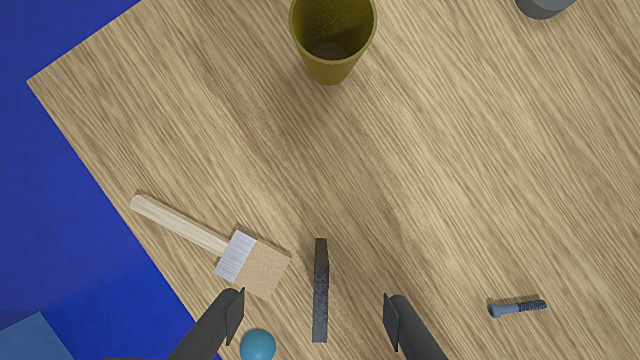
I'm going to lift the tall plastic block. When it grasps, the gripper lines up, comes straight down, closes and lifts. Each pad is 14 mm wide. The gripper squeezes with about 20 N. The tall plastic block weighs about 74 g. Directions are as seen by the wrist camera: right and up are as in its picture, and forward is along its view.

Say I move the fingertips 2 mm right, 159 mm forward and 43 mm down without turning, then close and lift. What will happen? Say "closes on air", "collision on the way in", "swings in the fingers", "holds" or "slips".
holds

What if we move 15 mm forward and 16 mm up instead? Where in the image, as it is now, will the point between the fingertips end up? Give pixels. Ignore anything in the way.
(314, 261)
